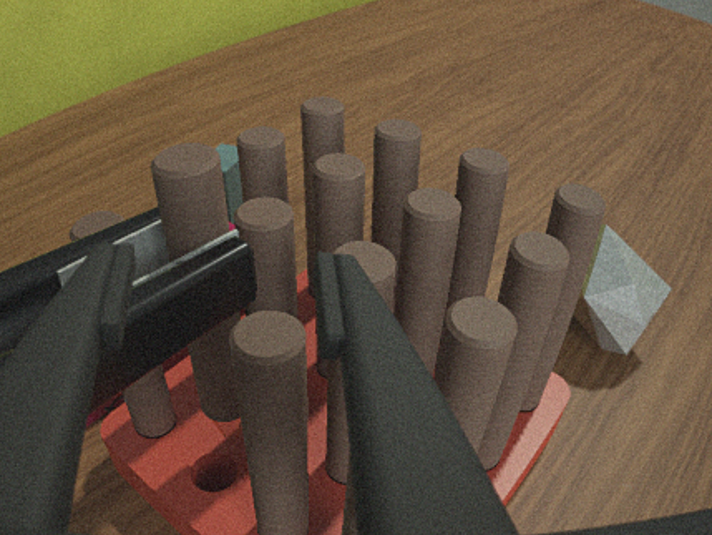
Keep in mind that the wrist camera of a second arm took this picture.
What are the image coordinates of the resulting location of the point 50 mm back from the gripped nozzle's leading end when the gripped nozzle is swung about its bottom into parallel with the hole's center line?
(210, 316)
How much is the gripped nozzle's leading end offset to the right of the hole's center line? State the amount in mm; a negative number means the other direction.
+7.1
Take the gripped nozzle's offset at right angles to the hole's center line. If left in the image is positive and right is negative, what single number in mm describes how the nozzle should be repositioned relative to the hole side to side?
+7.1 mm
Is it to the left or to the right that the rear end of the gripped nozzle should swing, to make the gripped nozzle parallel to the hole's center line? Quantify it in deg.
0°
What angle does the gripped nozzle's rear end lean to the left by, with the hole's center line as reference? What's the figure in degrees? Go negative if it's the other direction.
0
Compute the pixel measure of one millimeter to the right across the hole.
3.4
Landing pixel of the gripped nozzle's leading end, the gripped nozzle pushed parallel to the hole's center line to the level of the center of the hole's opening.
(233, 448)
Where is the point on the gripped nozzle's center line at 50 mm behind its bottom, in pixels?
(210, 315)
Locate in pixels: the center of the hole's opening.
(213, 472)
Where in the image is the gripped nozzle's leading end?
(232, 440)
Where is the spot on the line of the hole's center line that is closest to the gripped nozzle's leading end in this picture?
(212, 464)
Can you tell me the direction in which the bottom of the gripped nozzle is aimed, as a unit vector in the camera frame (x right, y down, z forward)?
[0.11, 0.76, 0.65]
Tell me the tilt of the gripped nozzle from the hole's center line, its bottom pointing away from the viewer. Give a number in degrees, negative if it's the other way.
0
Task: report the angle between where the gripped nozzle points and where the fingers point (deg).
90°
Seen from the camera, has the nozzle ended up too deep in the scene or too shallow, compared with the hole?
Too deep
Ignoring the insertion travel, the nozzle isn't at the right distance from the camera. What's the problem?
It's too far from the camera.
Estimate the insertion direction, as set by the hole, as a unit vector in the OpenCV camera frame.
[0.11, 0.75, 0.65]
